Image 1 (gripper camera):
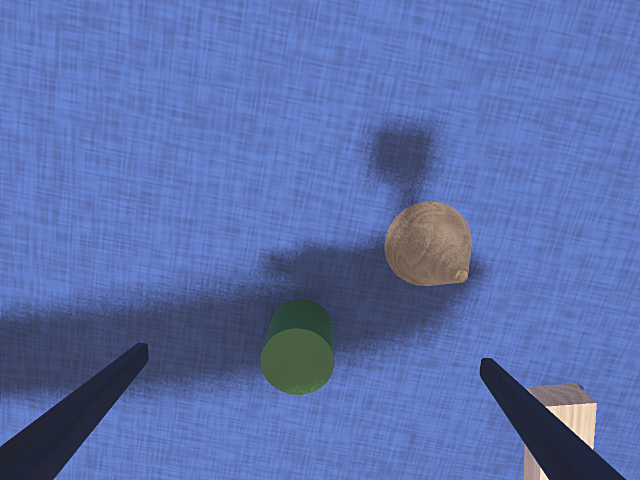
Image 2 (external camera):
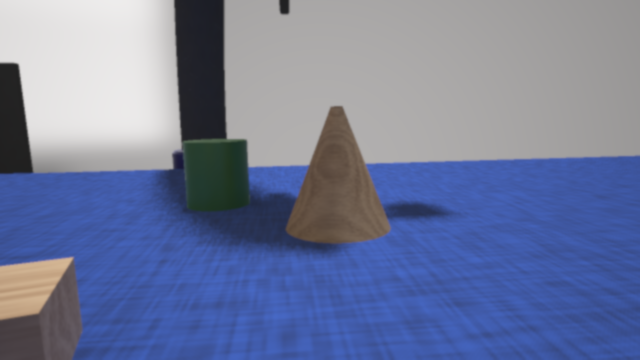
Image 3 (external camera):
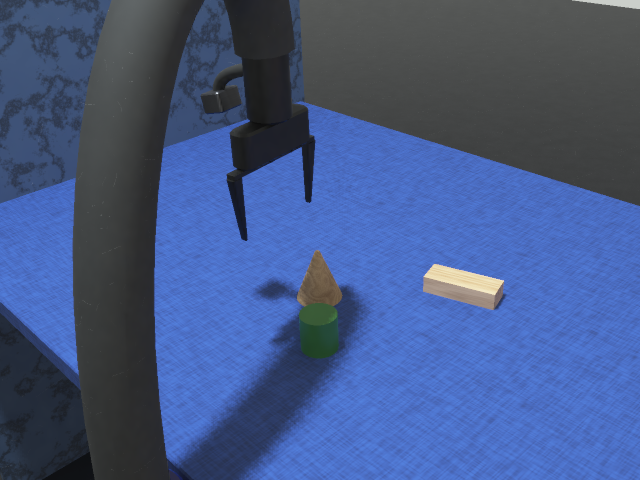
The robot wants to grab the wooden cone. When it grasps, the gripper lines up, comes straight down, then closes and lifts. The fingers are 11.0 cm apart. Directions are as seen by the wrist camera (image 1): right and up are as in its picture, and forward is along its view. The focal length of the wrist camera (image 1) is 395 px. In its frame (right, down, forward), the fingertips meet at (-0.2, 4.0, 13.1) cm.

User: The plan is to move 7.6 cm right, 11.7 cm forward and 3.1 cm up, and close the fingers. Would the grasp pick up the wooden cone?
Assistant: Yes.

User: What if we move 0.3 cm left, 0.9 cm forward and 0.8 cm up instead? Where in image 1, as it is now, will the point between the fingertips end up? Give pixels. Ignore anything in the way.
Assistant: (306, 329)

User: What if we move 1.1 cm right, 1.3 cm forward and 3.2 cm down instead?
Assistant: (345, 436)

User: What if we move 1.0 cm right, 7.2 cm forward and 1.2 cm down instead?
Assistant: (336, 339)
